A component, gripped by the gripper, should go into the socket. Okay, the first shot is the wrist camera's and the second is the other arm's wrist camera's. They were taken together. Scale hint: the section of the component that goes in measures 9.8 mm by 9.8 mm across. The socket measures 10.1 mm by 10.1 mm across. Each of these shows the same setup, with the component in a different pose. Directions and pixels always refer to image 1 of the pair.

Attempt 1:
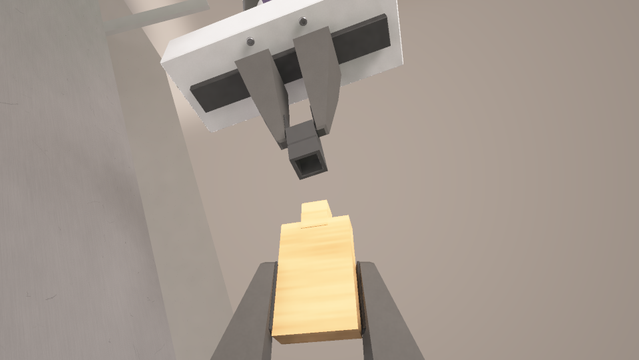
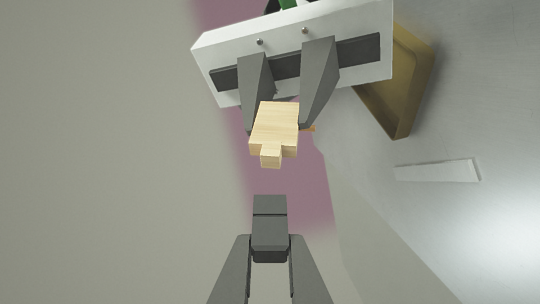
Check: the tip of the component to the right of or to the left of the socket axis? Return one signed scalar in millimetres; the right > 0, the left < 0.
0.0
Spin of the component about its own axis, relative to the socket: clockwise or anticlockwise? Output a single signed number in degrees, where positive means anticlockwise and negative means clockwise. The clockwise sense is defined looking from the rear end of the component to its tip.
-3
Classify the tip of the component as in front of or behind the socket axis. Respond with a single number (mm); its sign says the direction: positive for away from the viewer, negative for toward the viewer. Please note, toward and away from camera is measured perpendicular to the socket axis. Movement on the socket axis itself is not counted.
-0.1
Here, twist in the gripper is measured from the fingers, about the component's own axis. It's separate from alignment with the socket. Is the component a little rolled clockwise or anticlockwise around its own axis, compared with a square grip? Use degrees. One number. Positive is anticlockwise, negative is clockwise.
+14
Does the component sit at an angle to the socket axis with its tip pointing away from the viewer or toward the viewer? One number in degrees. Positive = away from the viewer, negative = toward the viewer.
-1
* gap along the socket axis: 25.0 mm

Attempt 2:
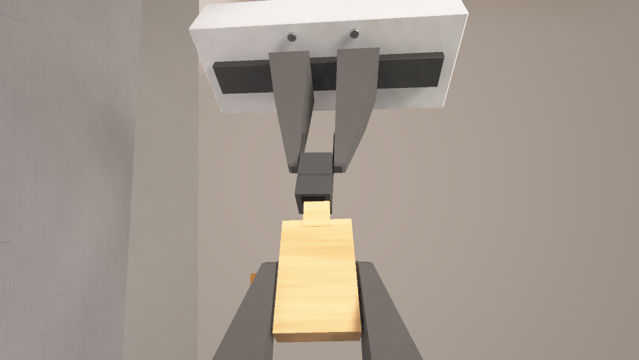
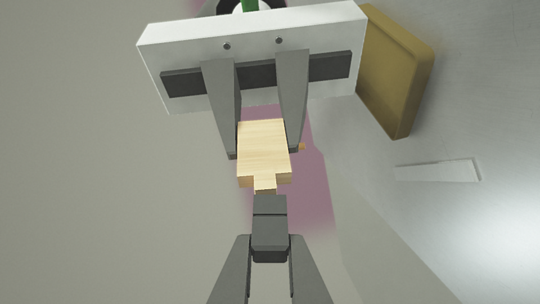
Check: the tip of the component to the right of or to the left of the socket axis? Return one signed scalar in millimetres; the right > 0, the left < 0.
+1.5
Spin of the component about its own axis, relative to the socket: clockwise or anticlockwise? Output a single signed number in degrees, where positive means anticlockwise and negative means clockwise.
-2
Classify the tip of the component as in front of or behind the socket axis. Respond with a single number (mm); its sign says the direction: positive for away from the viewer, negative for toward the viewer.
-2.0
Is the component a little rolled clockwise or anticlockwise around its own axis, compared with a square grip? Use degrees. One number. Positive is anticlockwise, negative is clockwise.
+3
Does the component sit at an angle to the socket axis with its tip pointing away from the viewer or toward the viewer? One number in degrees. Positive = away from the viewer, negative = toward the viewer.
+3
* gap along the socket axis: 3.3 mm

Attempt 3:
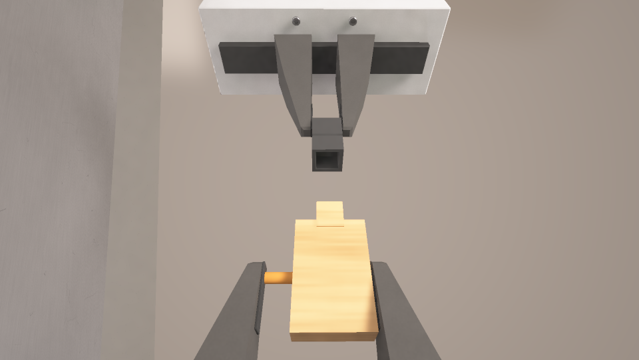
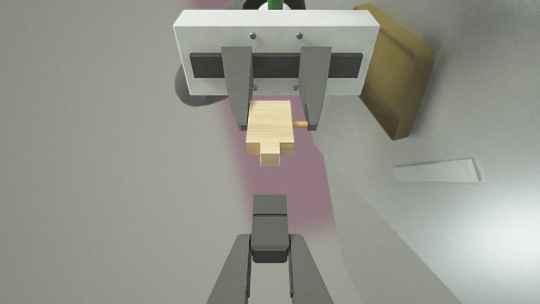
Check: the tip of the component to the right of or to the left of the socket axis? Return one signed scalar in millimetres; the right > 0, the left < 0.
0.0
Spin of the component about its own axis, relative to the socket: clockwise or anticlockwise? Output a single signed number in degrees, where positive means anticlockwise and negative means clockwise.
0
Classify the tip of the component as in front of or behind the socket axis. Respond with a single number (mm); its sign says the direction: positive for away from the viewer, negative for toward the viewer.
0.0
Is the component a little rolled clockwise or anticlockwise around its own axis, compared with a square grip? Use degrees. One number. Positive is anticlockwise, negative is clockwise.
0
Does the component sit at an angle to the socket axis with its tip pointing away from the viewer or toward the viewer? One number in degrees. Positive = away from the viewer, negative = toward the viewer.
0
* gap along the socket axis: 26.8 mm
